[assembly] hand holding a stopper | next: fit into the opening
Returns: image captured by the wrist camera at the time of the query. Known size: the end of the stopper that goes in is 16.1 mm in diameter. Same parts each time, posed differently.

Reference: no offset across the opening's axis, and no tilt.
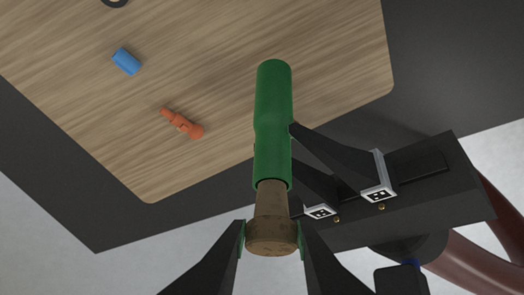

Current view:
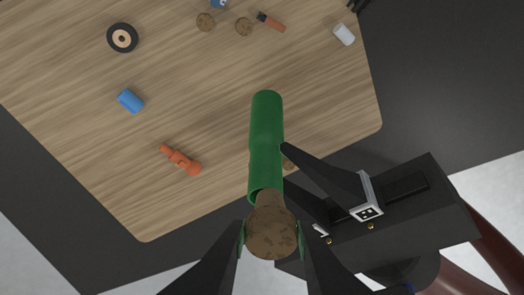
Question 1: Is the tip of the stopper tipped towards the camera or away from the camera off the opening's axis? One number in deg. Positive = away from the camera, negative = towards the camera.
20
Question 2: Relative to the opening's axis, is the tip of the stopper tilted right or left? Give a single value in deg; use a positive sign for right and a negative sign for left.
-2
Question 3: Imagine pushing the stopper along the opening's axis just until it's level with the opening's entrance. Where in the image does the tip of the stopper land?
x=269, y=191
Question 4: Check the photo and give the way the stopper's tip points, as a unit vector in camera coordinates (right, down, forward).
[-0.01, -0.43, 0.90]

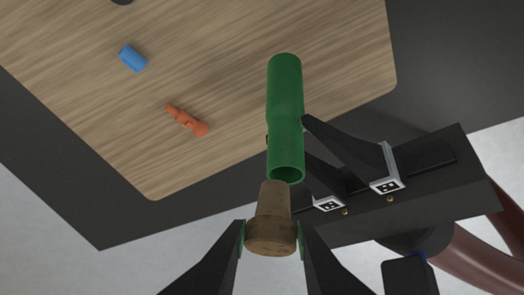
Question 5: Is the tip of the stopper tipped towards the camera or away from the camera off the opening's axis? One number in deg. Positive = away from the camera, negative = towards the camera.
0
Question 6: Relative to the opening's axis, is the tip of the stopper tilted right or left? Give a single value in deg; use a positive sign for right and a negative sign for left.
4
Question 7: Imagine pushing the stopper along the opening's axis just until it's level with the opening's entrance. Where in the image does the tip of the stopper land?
x=275, y=175
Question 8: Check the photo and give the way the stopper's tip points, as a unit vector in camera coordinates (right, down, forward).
[0.11, -0.81, 0.58]

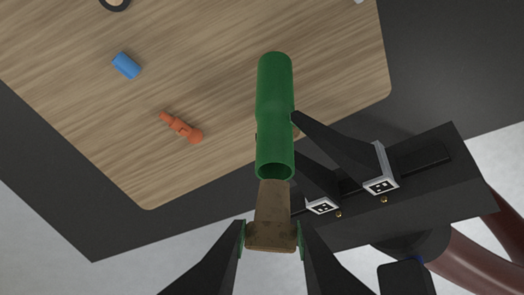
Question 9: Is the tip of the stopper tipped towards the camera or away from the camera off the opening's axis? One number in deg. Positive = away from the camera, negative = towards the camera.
-17
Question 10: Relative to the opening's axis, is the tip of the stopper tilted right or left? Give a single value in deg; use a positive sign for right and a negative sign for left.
4
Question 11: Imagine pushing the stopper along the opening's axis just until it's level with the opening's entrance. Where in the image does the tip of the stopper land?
x=274, y=172
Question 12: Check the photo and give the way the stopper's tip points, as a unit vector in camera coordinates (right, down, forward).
[0.09, -0.93, 0.36]

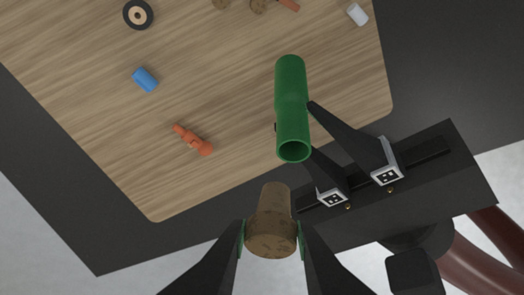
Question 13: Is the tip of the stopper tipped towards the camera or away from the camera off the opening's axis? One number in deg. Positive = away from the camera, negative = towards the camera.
4
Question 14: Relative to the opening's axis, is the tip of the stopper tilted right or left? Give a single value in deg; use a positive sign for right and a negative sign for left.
5
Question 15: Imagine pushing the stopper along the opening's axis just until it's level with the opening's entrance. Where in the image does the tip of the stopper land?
x=276, y=152
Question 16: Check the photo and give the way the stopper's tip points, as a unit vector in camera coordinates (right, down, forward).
[0.12, -0.69, 0.72]

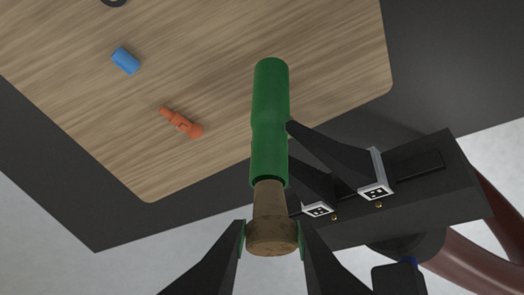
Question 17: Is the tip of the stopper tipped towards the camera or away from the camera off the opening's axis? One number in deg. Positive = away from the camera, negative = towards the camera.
0
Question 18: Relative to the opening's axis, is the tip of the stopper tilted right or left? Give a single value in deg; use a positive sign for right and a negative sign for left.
-4
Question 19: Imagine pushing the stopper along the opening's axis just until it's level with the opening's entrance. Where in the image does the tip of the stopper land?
x=268, y=183
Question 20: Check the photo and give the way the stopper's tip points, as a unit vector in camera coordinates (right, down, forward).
[-0.04, -0.81, 0.58]

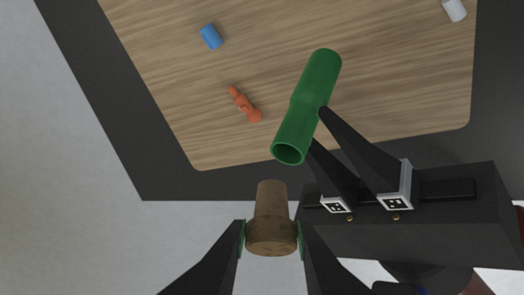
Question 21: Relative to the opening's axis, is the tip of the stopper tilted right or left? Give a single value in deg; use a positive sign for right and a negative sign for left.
-19
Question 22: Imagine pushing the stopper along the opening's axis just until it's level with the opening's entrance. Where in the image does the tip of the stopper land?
x=286, y=151
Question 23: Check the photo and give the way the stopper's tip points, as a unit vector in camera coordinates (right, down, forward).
[0.04, -0.81, 0.58]

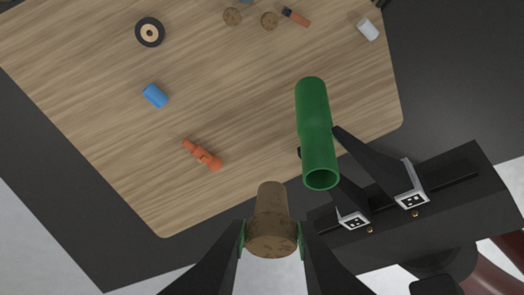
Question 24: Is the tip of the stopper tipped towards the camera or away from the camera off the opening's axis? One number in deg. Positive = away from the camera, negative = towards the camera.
0
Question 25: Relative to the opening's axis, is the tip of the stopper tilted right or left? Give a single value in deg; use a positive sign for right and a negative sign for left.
0
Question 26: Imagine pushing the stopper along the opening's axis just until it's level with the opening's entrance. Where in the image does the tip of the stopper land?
x=272, y=171
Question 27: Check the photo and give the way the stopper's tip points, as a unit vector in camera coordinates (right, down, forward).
[0.04, -0.71, 0.70]
